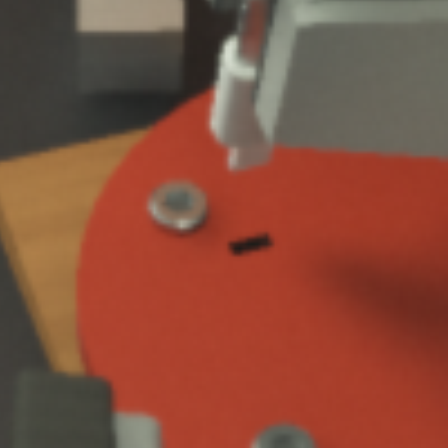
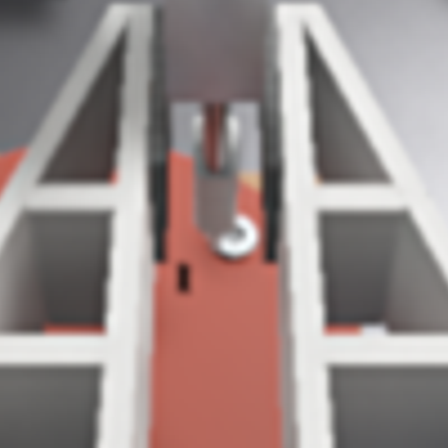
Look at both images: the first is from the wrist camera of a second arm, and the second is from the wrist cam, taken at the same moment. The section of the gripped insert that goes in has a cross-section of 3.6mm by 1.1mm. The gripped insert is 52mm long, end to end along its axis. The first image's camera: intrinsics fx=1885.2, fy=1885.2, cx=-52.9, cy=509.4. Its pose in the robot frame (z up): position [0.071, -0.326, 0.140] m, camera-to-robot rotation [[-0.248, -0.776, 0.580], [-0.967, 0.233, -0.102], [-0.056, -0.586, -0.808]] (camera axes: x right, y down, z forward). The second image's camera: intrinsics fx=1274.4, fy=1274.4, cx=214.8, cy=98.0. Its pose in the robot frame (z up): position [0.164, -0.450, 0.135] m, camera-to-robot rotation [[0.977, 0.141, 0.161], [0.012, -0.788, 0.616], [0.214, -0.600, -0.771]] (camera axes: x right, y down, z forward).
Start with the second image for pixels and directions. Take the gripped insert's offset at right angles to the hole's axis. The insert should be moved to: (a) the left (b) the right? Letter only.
a
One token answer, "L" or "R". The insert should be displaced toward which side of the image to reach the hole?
L
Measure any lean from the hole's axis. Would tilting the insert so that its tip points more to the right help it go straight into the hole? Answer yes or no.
no
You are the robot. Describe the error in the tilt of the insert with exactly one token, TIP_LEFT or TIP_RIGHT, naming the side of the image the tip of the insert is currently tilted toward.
TIP_RIGHT
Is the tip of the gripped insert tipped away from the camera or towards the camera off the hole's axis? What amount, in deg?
0.4 degrees towards
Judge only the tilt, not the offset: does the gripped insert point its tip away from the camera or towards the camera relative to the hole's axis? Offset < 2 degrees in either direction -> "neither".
neither
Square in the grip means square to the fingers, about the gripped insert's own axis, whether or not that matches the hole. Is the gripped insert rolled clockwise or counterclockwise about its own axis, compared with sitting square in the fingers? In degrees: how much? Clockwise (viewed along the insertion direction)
Hard to tell from this view: probably between 5.0 degrees clockwise and 29.0 degrees counterclockwise. A closer look or another angle would help.
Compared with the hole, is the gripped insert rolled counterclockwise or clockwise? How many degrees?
Hard to tell from this view: probably between 29.0 degrees clockwise and 5.0 degrees counterclockwise. A closer look or another angle would help.
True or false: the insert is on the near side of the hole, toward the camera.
False
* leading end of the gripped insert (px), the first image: (249, 162)
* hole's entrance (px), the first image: (250, 244)
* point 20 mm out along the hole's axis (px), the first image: (276, 96)
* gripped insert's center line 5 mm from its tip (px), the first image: (256, 130)
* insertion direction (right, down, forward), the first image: [0.03, 0.51, 0.86]
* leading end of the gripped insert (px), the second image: (215, 237)
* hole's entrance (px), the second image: (183, 278)
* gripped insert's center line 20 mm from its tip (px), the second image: (215, 122)
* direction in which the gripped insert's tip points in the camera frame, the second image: [0.00, 0.64, 0.77]
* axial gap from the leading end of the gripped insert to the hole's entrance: 8.8 mm
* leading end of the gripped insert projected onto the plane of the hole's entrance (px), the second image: (206, 278)
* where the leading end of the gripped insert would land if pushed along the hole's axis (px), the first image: (239, 224)
